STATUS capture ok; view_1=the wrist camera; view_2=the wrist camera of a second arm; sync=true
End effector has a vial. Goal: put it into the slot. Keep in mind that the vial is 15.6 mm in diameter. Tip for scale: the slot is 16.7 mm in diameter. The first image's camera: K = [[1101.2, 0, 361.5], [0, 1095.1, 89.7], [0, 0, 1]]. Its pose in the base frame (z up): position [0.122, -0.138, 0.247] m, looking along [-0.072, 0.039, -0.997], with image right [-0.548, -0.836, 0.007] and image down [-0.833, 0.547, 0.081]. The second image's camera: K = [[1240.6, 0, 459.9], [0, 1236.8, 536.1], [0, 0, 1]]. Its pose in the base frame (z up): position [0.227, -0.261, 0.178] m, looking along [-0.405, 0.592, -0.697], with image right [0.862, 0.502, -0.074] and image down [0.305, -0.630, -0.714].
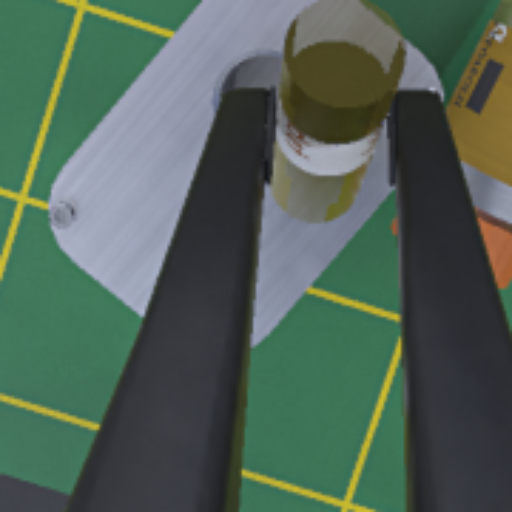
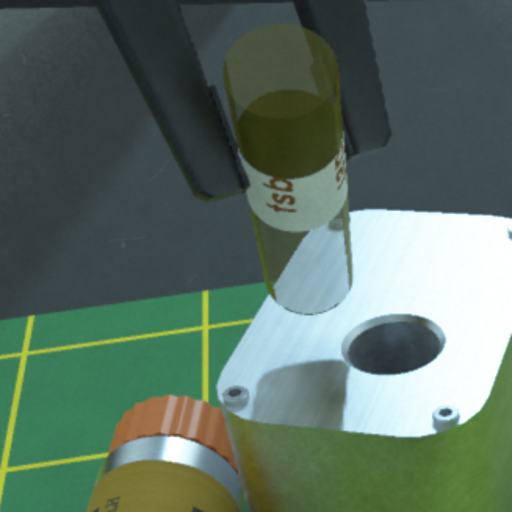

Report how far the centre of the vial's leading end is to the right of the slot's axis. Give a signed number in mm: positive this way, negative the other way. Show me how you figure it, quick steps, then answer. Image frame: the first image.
Tip at [314, 181], slot at [264, 101]
Gap along the axis ≈ 9.7 mm
Pushed straight in, it lands at [316, 172]
Its miss has a component of 51.6 px to the right
Scale that way ≈ 5.53 px/mm
Offset = 51.6 / 5.53 = 9.3 mm
=> +9.3
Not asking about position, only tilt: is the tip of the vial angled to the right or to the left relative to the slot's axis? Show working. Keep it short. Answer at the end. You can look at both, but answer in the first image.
Tip at [314, 181]
50 mm back along its center line: [341, 65]
If it were straight, that would be at [300, 245]
The difference has a component of 40.5 px to the right
At about 7.75 px/mm, that's 40.5 / 7.75 = 5.2 mm
Its back end leans asin(5.2 / 50) = 6° that way, so its tip points to the left
=> Left
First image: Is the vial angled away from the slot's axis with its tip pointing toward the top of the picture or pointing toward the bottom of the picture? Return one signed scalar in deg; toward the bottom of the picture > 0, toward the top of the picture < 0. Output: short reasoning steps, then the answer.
Tip at [314, 181]
50 mm back along its center line: [341, 65]
If it were straight, that would be at [300, 245]
The difference has a component of 173.1 px toward the top of the picture
At about 7.64 px/mm, that's 173.1 / 7.64 = 22.7 mm
Its back end leans asin(22.7 / 50) = 27° that way, so its tip points toward the bottom of the picture
=> +27
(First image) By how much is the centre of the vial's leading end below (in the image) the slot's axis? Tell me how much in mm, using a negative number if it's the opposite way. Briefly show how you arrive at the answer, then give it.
Tip at [314, 181], slot at [264, 101]
Gap along the axis ≈ 9.7 mm
Pushed straight in, it lands at [316, 172]
Its miss has a component of 71.1 px toward the bottom of the picture
Scale that way ≈ 5.46 px/mm
Offset = 71.1 / 5.46 = 13.0 mm
=> +13.0
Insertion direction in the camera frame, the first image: [-0.01, -0.08, 1.00]
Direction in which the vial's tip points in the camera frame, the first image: [-0.11, 0.38, 0.92]
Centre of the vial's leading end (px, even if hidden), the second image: [309, 278]
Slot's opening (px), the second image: [393, 343]
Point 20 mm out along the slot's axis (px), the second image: [380, 245]
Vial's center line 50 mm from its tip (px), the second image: [283, 93]
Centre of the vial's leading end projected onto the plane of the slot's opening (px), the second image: [318, 324]
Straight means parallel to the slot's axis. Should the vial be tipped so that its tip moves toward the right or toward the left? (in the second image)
Its tip should move toward the right.
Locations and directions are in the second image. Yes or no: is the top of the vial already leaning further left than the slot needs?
no
